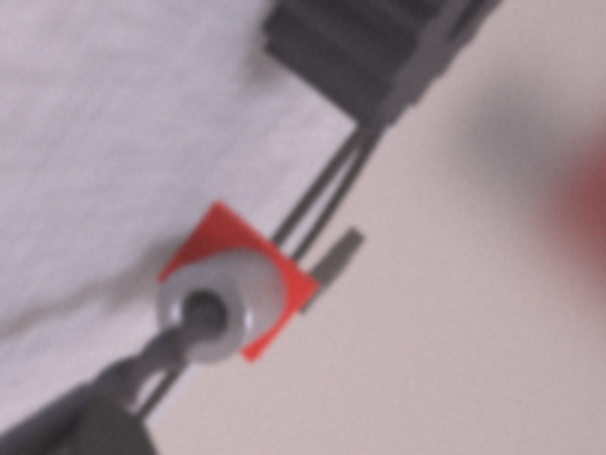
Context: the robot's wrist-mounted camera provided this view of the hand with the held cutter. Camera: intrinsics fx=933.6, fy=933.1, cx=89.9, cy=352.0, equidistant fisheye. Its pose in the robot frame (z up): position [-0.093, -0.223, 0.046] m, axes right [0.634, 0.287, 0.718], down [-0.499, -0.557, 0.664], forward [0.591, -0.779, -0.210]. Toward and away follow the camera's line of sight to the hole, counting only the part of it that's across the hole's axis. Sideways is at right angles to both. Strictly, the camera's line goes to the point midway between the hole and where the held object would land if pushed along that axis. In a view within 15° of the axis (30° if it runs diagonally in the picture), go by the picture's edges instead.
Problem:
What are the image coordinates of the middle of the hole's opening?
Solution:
(201, 315)
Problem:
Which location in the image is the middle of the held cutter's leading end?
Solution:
(212, 321)
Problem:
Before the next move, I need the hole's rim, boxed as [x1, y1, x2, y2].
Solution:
[176, 290, 225, 341]
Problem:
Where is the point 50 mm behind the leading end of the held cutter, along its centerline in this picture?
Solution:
(99, 401)
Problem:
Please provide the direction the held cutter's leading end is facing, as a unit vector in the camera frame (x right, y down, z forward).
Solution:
[0.45, -0.26, 0.85]
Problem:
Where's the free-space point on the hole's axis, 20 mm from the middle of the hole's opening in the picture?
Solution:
(160, 337)
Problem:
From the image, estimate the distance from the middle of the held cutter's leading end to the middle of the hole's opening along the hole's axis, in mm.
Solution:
3.6 mm
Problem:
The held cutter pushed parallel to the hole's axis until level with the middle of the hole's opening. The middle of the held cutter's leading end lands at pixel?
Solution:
(219, 318)
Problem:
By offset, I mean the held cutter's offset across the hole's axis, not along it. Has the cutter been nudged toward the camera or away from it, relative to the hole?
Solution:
Toward it
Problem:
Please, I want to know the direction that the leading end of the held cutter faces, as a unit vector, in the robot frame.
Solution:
[0.92, -0.39, -0.03]
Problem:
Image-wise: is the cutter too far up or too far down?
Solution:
Too far down
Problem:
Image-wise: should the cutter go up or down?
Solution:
Up
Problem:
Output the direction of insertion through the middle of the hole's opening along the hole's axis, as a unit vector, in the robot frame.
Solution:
[0.92, -0.40, 0.00]
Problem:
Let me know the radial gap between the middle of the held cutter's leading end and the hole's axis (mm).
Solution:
3.8 mm
